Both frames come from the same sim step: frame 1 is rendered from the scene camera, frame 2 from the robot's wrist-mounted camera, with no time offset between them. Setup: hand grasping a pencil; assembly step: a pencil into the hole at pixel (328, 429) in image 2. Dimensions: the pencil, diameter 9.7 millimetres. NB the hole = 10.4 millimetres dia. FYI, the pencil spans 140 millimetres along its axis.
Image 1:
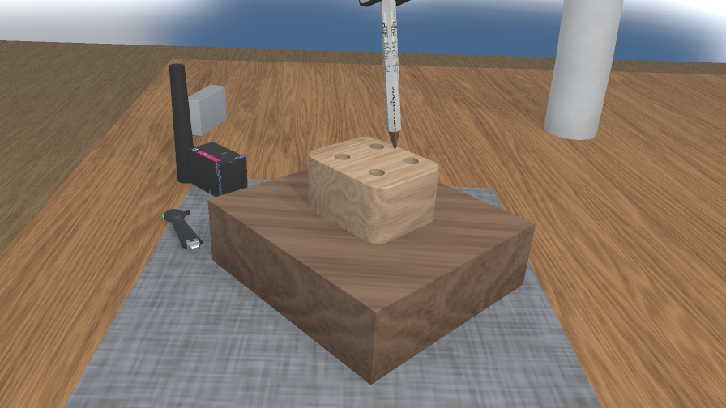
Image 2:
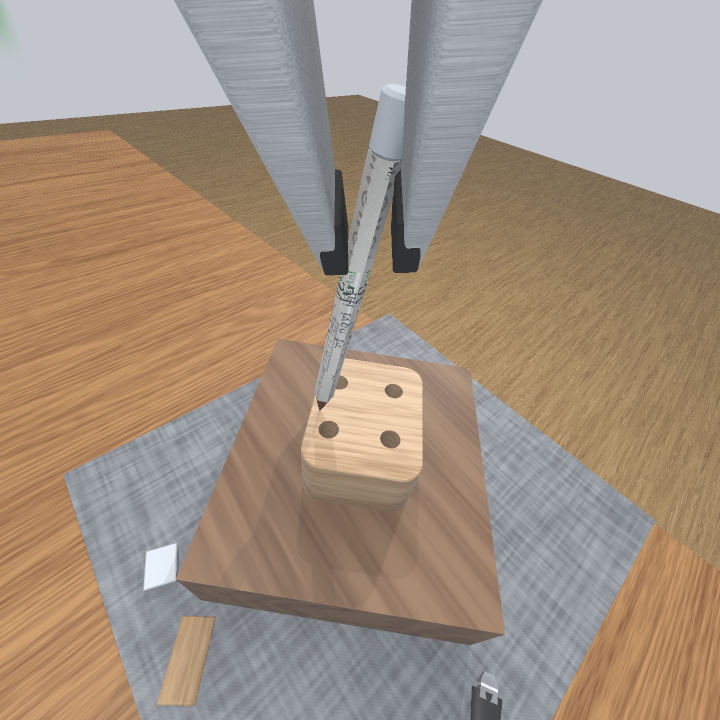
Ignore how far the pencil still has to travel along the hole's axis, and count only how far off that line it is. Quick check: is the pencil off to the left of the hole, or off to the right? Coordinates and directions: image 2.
It's off to the left.
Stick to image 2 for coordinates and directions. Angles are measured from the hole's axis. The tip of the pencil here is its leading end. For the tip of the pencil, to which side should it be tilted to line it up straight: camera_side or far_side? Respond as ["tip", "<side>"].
["tip", "camera_side"]
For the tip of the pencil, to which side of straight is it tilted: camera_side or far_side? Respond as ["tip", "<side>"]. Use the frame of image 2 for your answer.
["tip", "far_side"]
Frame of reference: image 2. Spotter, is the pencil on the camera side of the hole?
No
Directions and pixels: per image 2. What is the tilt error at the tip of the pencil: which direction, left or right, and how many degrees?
Left, 7°
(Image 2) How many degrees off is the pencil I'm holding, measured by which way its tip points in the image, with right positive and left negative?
-7°
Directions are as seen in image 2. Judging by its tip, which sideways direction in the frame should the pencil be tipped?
Right
